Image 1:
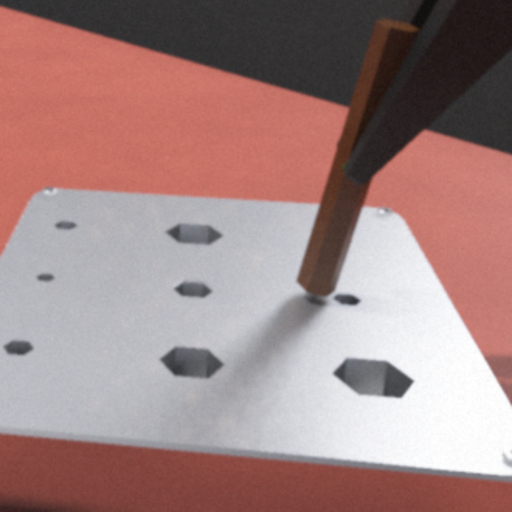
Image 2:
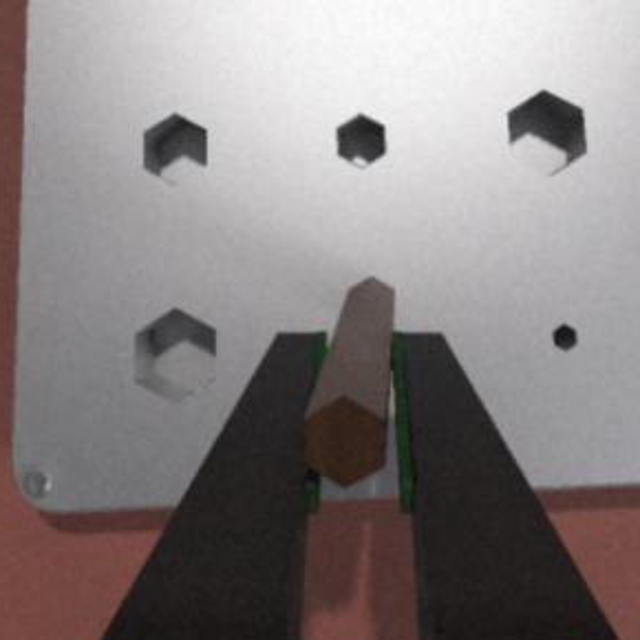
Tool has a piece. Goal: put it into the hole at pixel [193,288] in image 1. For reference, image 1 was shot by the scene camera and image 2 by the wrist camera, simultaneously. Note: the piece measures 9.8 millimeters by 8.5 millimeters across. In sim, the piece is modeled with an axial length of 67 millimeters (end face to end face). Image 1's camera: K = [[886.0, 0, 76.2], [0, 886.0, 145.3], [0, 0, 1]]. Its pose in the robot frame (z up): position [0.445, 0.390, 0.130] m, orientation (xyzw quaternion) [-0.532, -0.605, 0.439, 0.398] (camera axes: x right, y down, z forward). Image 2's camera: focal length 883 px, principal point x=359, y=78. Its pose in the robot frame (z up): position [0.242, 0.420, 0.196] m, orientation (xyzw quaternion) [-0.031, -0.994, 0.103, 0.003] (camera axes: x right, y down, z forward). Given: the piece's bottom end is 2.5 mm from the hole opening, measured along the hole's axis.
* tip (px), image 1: x=315, y=286
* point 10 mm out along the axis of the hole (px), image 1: x=195, y=251
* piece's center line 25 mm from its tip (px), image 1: x=343, y=197
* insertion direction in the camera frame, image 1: [-0.01, 0.95, 0.30]
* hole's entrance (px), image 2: x=361, y=140
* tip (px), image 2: x=372, y=302
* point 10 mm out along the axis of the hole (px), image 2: x=361, y=132
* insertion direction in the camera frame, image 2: [0.00, 0.20, 0.98]
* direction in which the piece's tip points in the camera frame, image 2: [0.06, 0.04, 1.00]
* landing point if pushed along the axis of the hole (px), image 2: x=371, y=301
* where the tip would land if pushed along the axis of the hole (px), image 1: x=314, y=296
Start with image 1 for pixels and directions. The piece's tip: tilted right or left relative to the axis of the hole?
left
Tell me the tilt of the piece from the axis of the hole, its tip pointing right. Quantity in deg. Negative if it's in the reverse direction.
-9.9
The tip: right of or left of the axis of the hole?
right
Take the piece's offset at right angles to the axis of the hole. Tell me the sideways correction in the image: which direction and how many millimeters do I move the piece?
Left, 30 mm
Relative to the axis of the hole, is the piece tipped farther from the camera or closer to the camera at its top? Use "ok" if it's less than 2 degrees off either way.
closer
